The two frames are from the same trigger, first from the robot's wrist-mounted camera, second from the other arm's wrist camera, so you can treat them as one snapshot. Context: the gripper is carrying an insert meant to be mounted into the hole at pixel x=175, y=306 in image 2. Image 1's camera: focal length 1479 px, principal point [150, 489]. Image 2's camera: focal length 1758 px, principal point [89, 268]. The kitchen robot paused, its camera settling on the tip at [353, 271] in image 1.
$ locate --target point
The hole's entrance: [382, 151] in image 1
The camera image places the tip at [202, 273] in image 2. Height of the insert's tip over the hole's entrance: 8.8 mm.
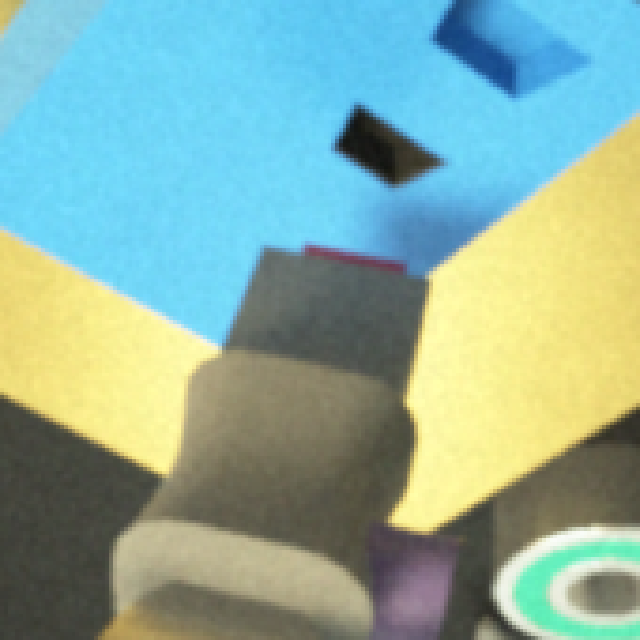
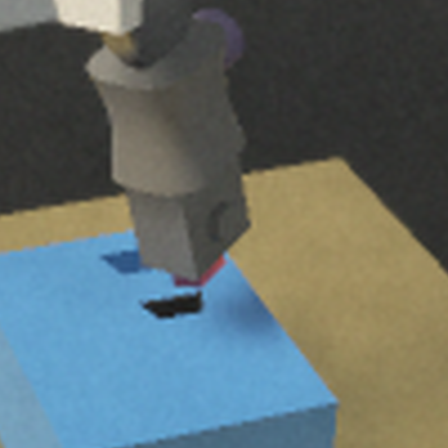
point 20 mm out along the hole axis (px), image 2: [178, 191]
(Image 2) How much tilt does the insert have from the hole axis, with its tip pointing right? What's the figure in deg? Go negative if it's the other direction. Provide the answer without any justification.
11
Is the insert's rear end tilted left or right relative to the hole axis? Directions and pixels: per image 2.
left
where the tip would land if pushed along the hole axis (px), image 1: [358, 199]
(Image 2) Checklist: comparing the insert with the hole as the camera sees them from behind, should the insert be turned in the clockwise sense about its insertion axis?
Yes
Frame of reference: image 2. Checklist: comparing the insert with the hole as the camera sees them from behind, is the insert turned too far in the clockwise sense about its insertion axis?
No
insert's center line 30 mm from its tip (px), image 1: [266, 527]
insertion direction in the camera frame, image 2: [0.01, 0.84, 0.54]
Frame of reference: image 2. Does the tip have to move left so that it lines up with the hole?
yes
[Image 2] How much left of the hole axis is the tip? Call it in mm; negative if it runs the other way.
-3.8
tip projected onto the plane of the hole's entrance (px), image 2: [200, 323]
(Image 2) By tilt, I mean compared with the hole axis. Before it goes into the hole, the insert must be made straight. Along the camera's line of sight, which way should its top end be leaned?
Away from the camera
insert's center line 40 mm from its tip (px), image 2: [154, 36]
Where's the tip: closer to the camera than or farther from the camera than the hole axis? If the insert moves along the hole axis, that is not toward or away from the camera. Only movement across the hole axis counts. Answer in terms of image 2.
closer
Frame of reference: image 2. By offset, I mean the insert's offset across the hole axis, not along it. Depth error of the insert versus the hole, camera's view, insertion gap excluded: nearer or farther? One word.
nearer
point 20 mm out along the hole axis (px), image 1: [373, 326]
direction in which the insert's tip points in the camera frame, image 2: [0.20, 0.79, 0.58]
